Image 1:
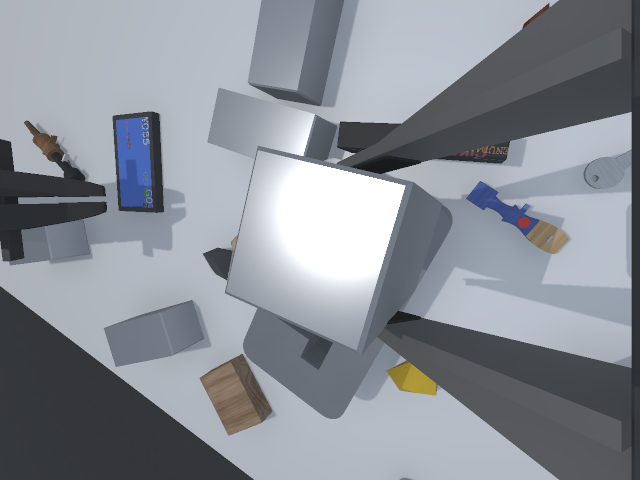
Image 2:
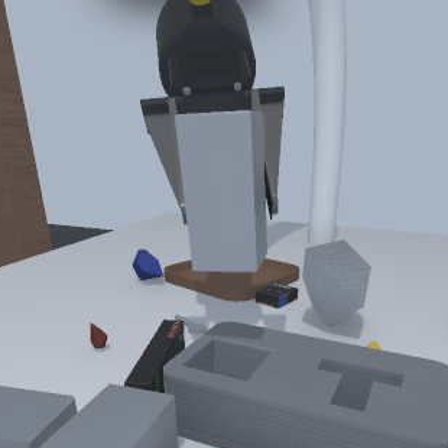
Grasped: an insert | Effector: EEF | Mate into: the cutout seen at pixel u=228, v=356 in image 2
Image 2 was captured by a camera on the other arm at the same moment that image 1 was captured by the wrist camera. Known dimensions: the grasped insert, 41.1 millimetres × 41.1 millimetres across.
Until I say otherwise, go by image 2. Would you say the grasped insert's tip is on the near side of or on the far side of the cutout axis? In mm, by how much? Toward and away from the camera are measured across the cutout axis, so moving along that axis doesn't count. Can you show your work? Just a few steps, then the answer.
Image 2: tip at (231, 263), cutout at (228, 356)
Image 1: tip at (385, 235), cutout at (352, 220)
Let g be the gap along the axis, d the offset away from image 2's camera, and s the offset to the right in image 2
s ≈ 1.8 mm
In image 2 it looks 62.1 mm out along the axis: 0.89 g + 0.46 d = 62.1
In image 1 it looks -13.6 mm out along the axis: 0.32 g - 0.92 d + 0.23 s = -13.6
Solving: g = 52.5 mm, d = 33.5 mm
So: far side, 33.5 mm

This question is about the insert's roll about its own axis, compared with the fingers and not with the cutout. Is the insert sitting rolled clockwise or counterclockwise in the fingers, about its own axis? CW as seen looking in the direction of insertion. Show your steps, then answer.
Across its tip, its midline runs from (203, 263) to (260, 263)
Square in the fingers, that would run from (202, 265) to (260, 261)
So it's rolled about 17° clockwise
So: clockwise

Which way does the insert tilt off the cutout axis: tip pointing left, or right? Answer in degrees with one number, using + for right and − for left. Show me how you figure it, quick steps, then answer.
Tip at (231, 263)
50 mm back along its center line: (226, 181)
If it were straight, that would be at (232, 181)
The difference has a component of 6.4 px left
At about 1.66 px/mm, that's 6.4 / 1.66 = 3.9 mm
Its tail end leans asin(3.9 / 50) = 4° that way, so its tip points right
So: 4

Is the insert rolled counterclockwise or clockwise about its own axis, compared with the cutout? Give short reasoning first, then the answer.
Across its tip, its midline runs from (203, 263) to (260, 263)
Matched to the cutout, that would run from (206, 261) to (259, 265)
So it's rolled about 12° counterclockwise
So: counterclockwise

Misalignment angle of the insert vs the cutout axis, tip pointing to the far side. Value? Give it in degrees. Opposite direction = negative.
1

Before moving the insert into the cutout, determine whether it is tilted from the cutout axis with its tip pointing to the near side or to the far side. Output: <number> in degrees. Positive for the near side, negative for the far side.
-1
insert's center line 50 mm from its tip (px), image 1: (351, 239)
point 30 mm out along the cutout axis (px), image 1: (335, 224)
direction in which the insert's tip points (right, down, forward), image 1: [0.40, -0.04, 0.91]
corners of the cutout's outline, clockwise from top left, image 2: (180, 364), (213, 337), (272, 349), (246, 380)
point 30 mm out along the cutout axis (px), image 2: (228, 314)
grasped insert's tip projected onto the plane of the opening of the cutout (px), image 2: (231, 335)
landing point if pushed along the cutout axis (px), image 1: (404, 226)
